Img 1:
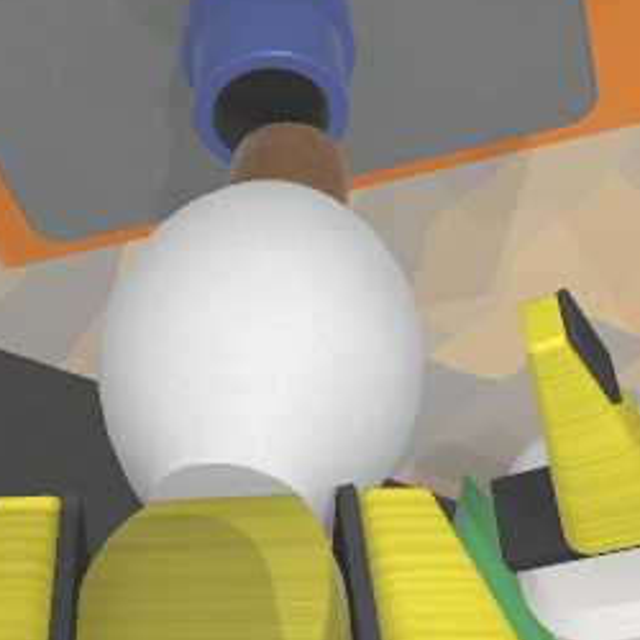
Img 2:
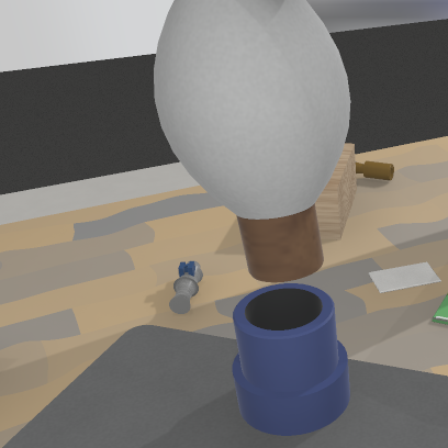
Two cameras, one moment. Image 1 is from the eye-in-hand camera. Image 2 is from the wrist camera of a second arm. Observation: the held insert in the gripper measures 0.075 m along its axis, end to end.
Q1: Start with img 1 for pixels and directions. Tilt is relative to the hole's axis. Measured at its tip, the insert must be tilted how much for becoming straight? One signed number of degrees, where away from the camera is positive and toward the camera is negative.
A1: -4°
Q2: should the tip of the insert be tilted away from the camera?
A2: no
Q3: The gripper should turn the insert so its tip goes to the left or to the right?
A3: So the tip goes to the left.
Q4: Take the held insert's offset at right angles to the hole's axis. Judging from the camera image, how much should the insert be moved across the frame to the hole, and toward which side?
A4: 2.4 mm toward the left
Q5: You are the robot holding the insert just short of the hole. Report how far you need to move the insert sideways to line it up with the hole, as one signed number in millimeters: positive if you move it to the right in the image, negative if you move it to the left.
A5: -2.4 mm
